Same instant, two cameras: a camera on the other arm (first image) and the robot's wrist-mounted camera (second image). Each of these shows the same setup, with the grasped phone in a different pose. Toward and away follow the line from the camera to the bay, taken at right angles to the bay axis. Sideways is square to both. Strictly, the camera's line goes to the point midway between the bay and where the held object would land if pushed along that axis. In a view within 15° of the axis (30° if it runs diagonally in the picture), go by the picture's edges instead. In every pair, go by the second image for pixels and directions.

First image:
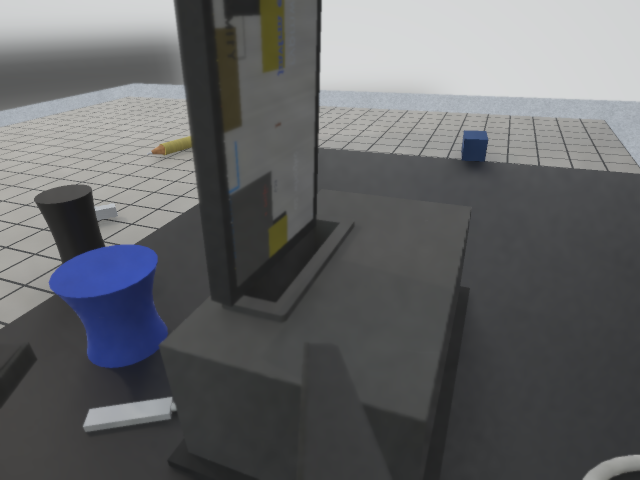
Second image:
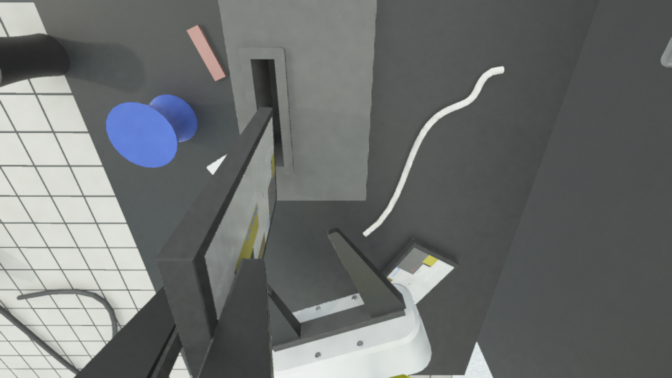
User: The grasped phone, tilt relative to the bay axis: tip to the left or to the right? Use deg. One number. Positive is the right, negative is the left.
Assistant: -3

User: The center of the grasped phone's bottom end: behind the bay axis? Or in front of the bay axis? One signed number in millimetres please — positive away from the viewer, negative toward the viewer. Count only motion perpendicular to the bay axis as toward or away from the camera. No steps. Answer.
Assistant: 16.9

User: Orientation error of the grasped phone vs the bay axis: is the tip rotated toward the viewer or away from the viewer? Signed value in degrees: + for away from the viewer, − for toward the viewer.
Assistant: 2

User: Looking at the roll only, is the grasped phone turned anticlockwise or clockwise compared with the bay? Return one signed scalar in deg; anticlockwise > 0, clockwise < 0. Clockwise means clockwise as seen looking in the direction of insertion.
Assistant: -3

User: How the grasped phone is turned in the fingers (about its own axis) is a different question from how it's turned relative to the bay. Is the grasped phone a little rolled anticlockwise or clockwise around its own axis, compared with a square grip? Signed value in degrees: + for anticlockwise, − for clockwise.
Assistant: -3

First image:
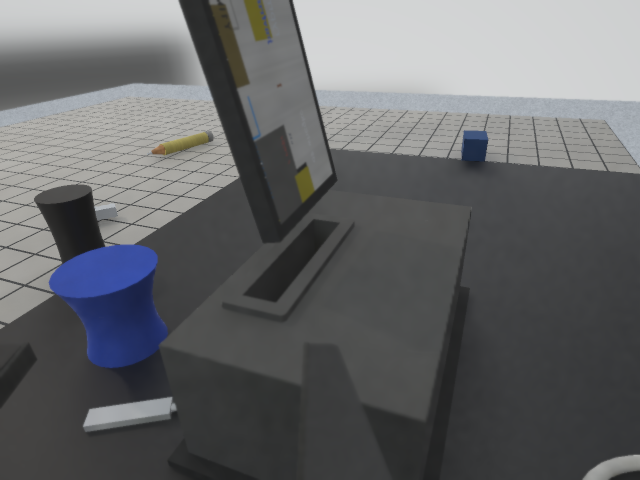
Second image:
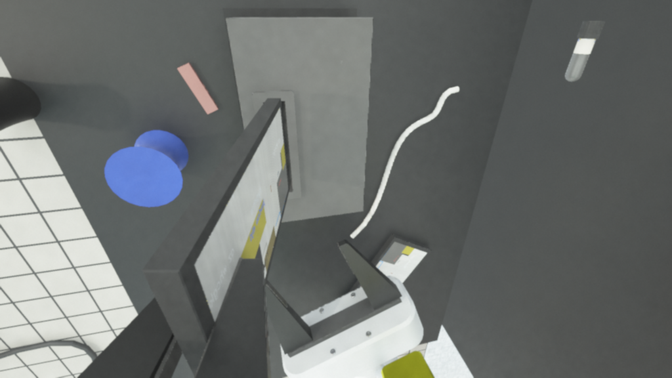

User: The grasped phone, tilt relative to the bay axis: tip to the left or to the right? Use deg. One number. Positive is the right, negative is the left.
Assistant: 13

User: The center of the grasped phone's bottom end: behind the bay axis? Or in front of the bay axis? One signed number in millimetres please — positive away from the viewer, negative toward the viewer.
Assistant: -8.9

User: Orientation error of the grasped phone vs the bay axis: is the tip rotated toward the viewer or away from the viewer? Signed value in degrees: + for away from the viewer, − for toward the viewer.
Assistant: -1

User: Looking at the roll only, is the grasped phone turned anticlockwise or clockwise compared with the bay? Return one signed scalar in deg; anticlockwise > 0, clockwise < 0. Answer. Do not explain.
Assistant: 0

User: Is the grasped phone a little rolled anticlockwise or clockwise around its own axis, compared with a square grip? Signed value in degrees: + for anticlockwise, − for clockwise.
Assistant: 0

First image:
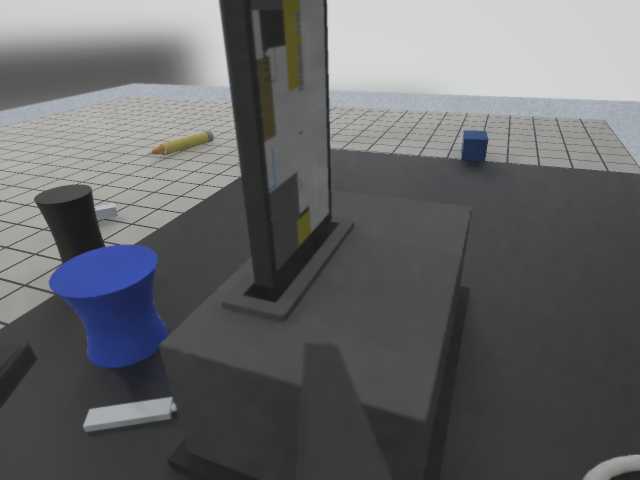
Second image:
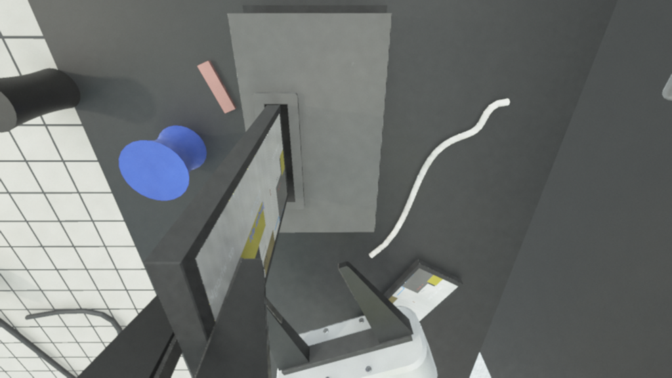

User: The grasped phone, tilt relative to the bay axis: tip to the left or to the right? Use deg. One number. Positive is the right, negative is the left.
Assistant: 0

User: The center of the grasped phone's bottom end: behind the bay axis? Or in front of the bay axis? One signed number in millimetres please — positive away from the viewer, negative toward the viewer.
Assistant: -2.1

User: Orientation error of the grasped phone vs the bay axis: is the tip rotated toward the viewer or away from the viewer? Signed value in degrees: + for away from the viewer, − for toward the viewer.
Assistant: 0

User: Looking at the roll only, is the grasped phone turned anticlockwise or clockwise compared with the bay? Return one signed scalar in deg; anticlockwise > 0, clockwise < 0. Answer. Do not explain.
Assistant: 0

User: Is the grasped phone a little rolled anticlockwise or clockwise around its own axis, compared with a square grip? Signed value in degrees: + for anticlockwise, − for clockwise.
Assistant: 0

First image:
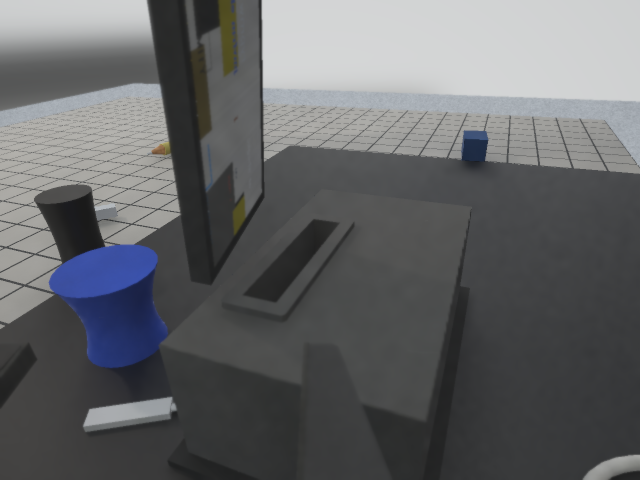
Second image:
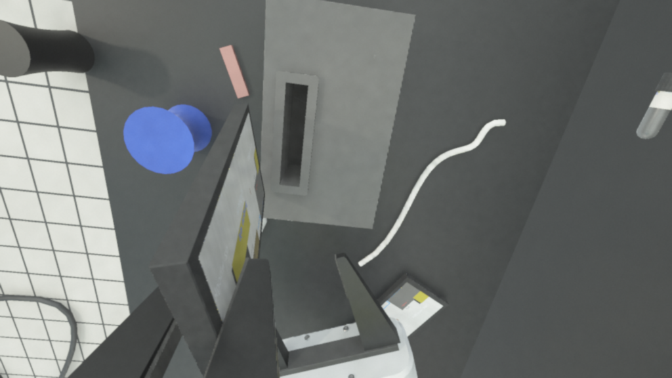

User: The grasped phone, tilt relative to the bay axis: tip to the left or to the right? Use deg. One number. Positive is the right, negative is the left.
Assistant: -8

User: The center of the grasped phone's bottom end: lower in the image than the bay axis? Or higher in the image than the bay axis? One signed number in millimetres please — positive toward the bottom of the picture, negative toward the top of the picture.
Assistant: 6.3

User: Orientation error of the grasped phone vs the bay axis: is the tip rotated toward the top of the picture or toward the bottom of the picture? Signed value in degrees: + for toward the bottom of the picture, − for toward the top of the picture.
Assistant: -7

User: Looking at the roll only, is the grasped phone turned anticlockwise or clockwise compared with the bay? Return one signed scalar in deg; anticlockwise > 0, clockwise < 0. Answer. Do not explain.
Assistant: 10

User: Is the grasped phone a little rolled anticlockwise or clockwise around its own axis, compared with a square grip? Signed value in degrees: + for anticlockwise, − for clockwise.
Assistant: 2

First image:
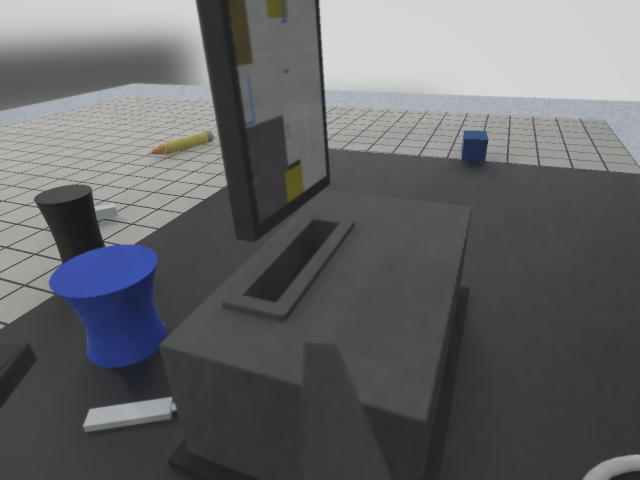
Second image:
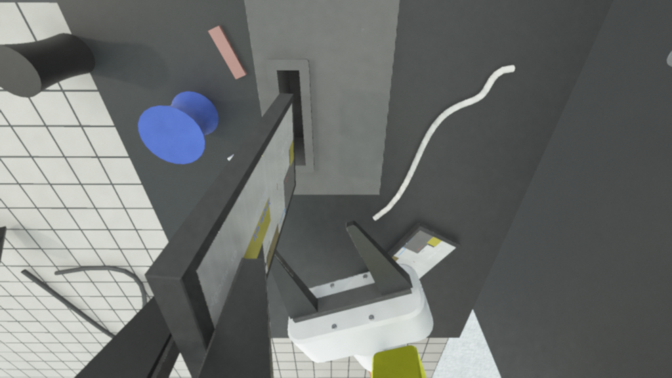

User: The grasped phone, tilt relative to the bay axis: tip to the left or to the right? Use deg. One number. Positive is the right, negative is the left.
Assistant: 4

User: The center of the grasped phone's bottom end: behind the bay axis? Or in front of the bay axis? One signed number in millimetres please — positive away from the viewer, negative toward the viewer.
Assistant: 3.6

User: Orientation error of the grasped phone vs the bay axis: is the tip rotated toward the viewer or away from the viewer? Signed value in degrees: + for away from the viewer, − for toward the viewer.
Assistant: 1

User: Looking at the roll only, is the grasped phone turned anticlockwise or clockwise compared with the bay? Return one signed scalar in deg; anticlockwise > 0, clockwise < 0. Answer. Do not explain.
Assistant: -3

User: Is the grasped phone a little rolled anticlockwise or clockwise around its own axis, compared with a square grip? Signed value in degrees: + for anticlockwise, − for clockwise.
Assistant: -3
